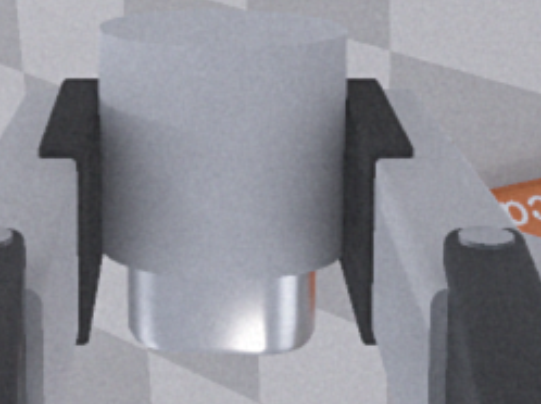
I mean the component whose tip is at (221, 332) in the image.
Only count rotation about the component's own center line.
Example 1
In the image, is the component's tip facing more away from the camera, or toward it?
Away

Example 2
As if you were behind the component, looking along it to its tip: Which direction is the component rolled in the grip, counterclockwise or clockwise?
Clockwise
